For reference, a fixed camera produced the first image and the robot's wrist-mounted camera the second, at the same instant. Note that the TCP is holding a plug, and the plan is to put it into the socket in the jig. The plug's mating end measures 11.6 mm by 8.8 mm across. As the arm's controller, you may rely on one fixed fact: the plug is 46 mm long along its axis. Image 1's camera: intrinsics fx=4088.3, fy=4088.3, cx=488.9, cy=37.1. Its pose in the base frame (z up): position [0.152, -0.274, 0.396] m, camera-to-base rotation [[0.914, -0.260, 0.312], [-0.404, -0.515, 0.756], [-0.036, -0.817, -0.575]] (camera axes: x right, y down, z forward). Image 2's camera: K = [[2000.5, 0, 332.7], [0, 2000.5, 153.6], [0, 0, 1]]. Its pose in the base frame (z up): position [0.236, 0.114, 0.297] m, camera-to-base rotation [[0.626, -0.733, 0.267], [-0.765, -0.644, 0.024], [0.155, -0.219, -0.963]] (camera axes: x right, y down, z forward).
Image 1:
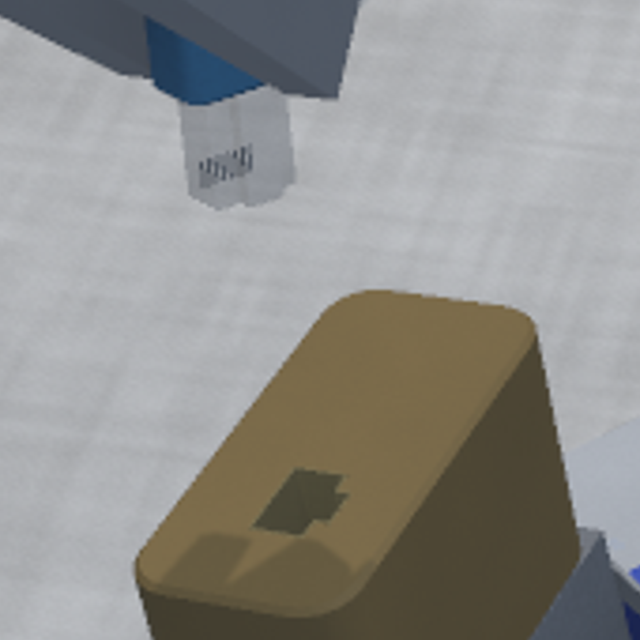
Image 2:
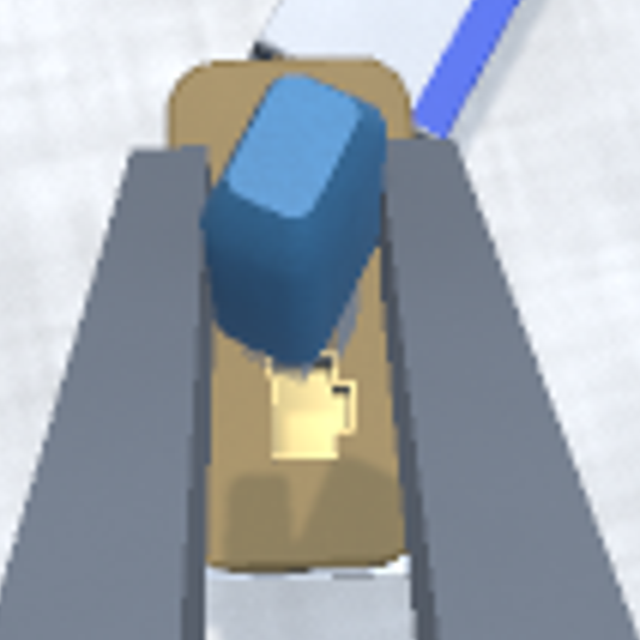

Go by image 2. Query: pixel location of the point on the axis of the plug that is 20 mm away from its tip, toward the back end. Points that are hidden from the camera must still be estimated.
(297, 256)
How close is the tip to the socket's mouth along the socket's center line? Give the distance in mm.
45.8 mm
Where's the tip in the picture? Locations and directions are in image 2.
(299, 324)
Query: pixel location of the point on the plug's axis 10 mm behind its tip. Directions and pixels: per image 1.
(234, 116)
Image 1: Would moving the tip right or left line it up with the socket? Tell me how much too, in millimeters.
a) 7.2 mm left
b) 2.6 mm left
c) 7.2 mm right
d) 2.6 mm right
b
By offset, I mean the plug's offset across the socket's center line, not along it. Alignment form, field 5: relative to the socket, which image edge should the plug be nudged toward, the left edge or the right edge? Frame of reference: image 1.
Left edge
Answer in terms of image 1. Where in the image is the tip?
(242, 190)
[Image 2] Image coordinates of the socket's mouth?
(303, 406)
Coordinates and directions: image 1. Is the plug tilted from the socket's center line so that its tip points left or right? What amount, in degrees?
6.8° left
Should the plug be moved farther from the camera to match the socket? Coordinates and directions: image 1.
No
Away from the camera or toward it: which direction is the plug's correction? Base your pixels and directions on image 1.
Toward the camera.
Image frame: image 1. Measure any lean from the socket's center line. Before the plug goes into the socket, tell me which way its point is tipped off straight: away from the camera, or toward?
Toward
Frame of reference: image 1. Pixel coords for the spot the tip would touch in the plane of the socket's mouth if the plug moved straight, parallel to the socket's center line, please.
(314, 481)
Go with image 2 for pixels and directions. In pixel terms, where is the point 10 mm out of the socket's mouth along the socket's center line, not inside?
(302, 399)
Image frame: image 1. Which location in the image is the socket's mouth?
(298, 501)
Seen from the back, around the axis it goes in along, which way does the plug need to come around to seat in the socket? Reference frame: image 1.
Counterclockwise
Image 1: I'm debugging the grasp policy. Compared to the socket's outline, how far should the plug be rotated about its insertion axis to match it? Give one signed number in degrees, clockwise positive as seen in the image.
-27.5°
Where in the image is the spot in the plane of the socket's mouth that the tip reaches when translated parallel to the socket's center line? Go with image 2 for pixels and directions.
(302, 372)
